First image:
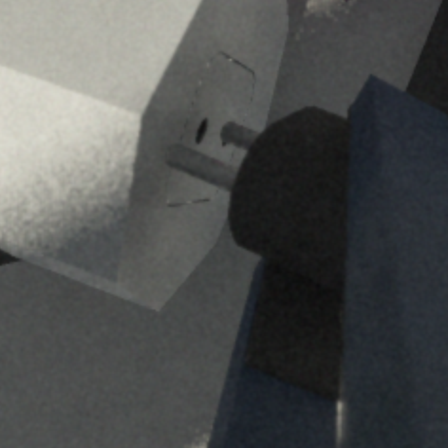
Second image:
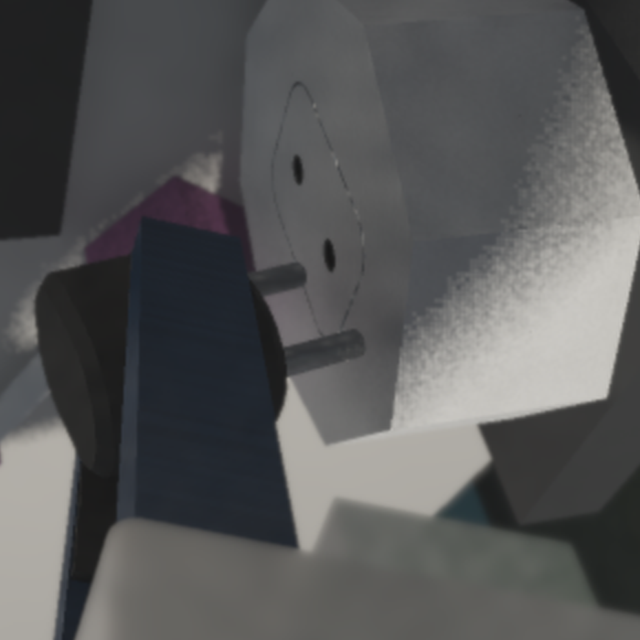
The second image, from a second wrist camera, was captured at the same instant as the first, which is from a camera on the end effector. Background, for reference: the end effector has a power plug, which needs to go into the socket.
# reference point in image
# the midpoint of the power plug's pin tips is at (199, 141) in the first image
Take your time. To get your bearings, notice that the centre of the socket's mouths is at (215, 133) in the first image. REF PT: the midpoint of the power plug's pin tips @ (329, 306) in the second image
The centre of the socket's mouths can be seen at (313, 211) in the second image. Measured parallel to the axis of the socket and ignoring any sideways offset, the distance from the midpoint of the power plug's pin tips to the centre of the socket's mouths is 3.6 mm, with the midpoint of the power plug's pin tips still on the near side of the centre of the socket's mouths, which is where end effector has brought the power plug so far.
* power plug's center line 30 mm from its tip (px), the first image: (340, 199)
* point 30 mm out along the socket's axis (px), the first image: (342, 178)
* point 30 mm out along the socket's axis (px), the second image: (146, 229)
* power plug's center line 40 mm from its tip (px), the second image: (97, 366)
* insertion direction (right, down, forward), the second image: [0.98, -0.08, 0.20]
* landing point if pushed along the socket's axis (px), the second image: (350, 303)
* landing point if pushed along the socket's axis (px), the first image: (182, 135)
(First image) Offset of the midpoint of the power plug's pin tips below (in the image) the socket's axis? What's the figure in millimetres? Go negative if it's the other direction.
3
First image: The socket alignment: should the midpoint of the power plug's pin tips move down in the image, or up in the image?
up
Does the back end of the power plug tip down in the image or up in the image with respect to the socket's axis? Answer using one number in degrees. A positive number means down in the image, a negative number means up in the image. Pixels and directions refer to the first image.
3
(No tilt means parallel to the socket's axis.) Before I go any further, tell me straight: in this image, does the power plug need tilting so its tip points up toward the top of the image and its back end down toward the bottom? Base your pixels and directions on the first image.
No
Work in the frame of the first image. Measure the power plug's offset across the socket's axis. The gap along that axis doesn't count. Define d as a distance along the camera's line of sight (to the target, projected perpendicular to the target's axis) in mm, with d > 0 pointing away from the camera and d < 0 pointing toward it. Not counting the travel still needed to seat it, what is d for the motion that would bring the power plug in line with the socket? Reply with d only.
20
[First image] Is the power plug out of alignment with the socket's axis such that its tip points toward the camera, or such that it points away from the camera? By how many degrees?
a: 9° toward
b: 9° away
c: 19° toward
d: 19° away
b
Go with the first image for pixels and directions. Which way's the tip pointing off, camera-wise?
Away from the camera.
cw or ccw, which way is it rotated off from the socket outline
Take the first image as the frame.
ccw
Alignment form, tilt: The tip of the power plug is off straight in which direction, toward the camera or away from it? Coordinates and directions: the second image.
The tip is off straight by 7° away from the camera.
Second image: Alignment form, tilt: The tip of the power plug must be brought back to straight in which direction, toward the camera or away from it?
The tip must be brought back 7° toward the camera.
